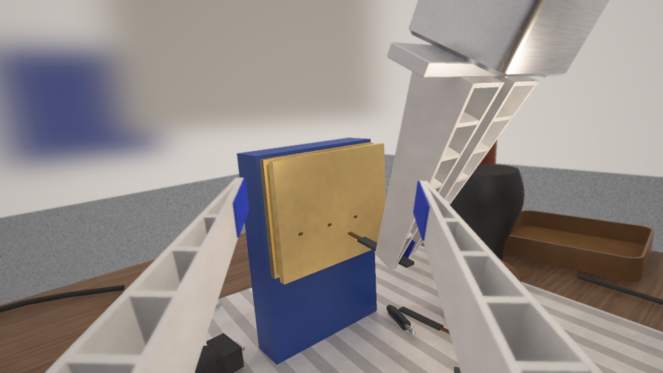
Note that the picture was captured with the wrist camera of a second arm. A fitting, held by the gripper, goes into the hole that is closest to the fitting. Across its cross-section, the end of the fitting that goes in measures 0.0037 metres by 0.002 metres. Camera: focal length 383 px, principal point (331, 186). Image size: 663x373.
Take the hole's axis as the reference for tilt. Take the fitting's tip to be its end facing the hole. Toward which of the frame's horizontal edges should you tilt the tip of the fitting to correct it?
Toward the bottom edge
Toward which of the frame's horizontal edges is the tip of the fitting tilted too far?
Toward the top edge
